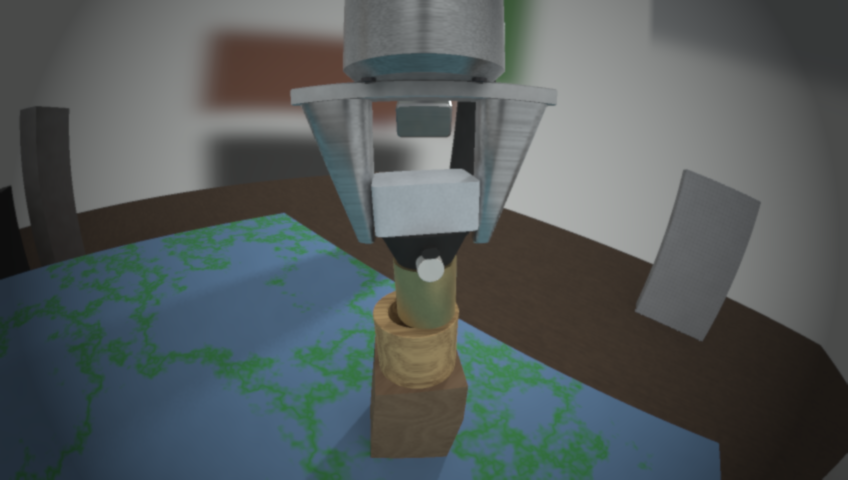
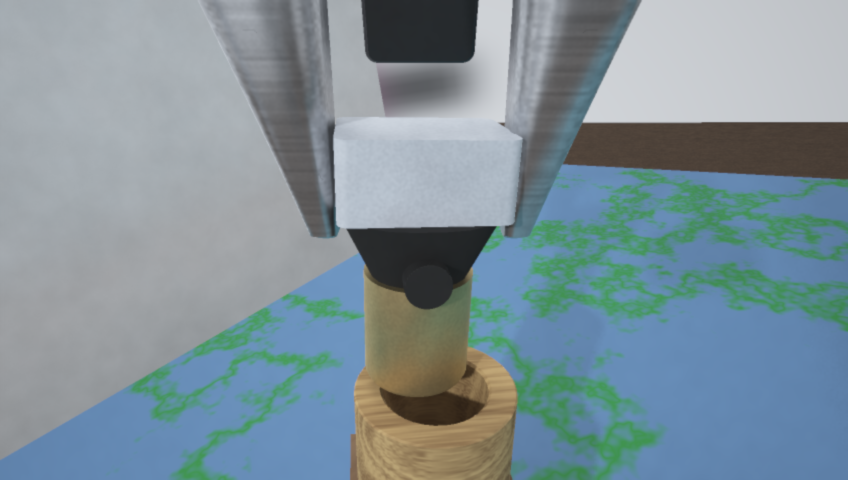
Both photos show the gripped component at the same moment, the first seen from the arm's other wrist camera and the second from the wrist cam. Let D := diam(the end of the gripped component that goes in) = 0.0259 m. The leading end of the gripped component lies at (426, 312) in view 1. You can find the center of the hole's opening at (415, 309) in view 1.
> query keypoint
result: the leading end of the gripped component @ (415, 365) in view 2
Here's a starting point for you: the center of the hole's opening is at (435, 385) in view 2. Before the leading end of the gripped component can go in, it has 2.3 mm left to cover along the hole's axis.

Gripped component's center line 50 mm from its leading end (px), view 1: (423, 204)
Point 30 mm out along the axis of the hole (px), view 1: (414, 251)
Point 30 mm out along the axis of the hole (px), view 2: (438, 277)
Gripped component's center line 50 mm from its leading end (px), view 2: (421, 176)
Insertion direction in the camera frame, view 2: [-0.01, 0.93, 0.36]
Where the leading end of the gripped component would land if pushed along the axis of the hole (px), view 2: (415, 372)
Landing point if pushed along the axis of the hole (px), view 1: (426, 316)
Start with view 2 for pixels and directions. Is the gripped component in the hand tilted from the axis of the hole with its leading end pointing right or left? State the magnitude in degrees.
Left, 1°
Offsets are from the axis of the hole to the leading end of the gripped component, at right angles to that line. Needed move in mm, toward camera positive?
5.1 mm
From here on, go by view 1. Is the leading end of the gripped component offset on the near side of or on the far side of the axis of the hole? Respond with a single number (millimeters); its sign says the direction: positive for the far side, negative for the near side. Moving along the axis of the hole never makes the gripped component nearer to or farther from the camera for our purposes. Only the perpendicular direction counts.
-5.3
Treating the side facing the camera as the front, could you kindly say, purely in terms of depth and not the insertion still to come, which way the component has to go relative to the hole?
Toward the back
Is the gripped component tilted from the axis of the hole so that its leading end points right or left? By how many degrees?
Right, 1°
